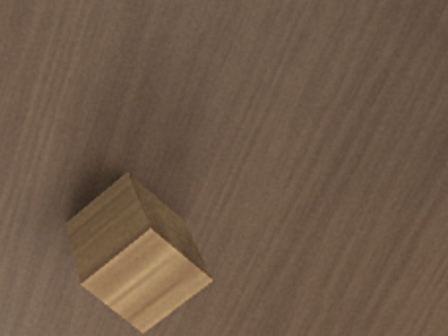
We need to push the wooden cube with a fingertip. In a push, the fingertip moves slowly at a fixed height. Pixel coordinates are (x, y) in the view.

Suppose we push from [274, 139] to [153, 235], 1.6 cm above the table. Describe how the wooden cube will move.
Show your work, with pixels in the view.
In the view, it goes mostly left.
The center of mass is at [134, 250].
The push's line passes through the center of mass.
Pushing left, through the center of mass, slides it with almost no turn.
Answer: It slides along with almost no turn.
